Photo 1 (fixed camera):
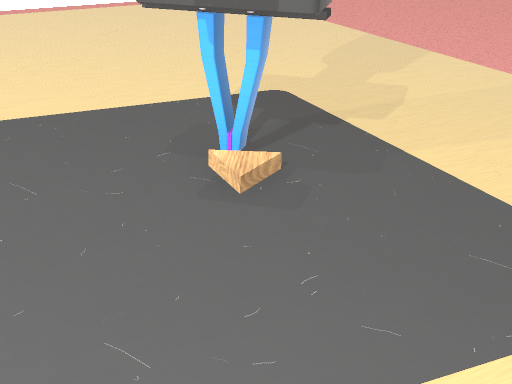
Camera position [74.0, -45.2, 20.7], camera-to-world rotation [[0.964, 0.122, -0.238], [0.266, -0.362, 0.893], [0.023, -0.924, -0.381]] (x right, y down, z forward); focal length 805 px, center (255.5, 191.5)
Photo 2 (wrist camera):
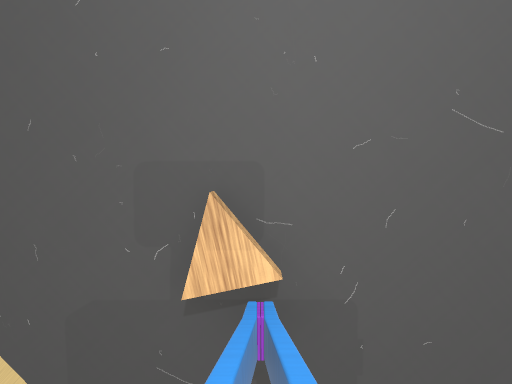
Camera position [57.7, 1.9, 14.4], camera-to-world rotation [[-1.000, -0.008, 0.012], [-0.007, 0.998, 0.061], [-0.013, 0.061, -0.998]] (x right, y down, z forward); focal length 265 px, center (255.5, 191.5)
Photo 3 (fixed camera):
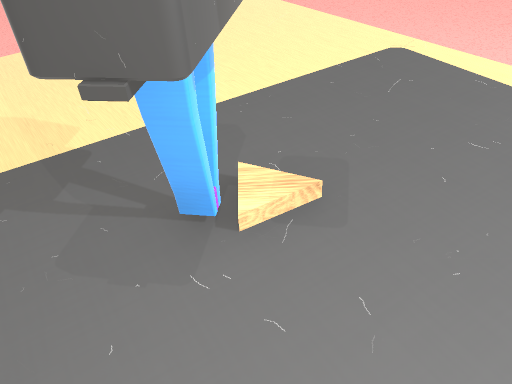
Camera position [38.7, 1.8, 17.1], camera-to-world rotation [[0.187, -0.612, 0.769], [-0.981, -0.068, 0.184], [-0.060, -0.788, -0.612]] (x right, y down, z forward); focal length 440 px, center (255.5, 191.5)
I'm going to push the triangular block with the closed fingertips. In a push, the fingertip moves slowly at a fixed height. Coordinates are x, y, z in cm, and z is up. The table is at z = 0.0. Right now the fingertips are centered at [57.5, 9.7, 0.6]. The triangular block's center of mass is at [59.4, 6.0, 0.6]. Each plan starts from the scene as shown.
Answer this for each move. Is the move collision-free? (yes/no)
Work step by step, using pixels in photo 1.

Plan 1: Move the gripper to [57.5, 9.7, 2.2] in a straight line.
Path of the gripper's tip: [233, 148] to [233, 128]
Height above the table: 0.6 cm to 2.2 cm
Nothing is in the way.
Answer: yes

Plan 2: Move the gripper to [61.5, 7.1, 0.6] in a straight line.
Path of the gripper's tip: [233, 148] to [275, 165]
Height above the table: 0.6 cm to 0.6 cm
After 1.5 cm, a finger hits the triangular block at [251, 151].
Answer: no

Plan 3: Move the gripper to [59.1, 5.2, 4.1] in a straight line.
Path of the gripper's tip: [233, 148] to [237, 123]
Height above the table: 0.6 cm to 4.1 cm
Nothing is in the way.
Answer: yes

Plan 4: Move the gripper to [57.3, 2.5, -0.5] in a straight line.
Path of the gripper's tip: [233, 148] to [199, 196]
Height above the table: 0.6 cm to -0.5 cm
After 1.2 cm, a finger hits the triangular block at [233, 150].
Answer: no

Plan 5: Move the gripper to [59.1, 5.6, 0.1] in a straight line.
Path of the gripper's tip: [233, 148] to [237, 176]
Height above the table: 0.6 cm to 0.1 cm
After 1.2 cm, a finger hits the triangular block at [240, 150].
Answer: no
